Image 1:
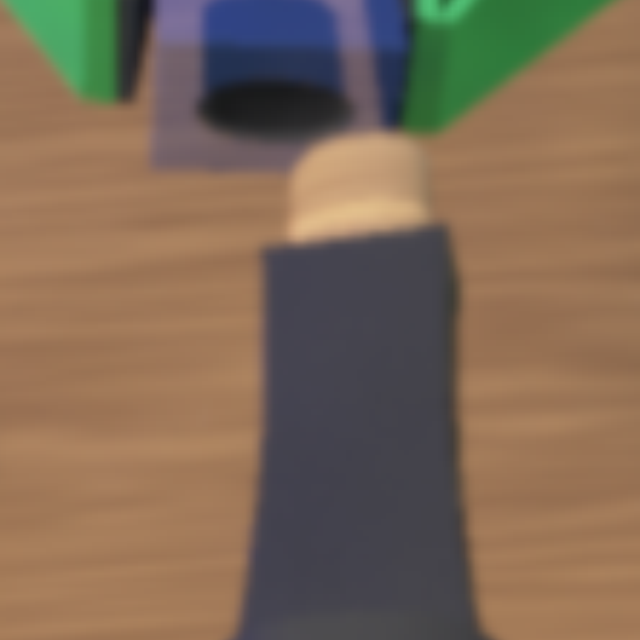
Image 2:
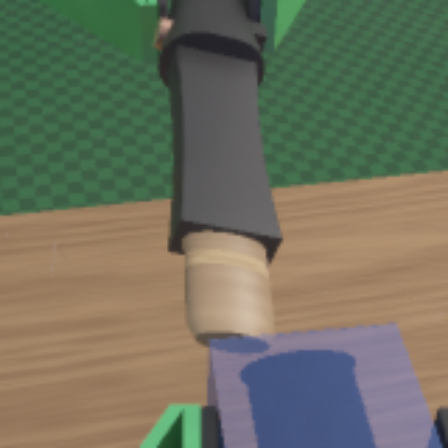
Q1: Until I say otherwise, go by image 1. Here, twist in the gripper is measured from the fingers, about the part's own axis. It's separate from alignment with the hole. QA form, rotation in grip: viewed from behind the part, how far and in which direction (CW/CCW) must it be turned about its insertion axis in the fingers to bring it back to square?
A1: 16° CW

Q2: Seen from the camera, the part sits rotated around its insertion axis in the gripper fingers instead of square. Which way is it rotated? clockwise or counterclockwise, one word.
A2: counterclockwise

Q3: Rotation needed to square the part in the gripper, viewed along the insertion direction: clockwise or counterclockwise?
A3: Clockwise

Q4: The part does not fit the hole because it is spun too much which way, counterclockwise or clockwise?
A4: counterclockwise

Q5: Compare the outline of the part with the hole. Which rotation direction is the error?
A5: Counterclockwise

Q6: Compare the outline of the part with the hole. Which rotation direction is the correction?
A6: Clockwise

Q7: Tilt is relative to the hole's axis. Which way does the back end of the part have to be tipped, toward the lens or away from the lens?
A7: Away from the lens

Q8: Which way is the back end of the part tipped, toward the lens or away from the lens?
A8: Toward the lens

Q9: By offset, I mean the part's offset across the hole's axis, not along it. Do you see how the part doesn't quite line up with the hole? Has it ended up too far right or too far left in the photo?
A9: It's ended up too far right.

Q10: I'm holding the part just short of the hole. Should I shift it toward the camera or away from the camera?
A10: I should shift it toward the camera.

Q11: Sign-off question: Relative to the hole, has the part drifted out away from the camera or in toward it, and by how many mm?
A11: Out away from the camera, 1.8 mm

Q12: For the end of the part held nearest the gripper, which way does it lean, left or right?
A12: left

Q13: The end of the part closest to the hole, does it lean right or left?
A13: It leans right.

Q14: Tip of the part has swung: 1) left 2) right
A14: 2
